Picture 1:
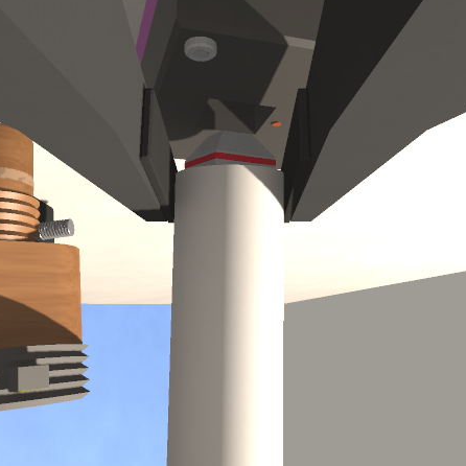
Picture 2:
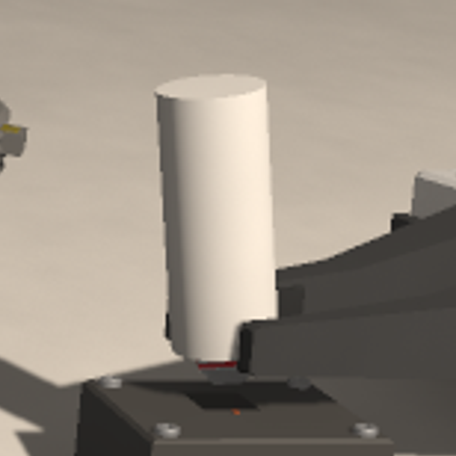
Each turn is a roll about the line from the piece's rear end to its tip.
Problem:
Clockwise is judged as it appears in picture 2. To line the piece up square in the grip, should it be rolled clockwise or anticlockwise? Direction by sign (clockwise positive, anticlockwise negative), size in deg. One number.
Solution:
-31

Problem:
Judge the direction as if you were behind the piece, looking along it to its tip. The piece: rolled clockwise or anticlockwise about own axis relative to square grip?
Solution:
Clockwise
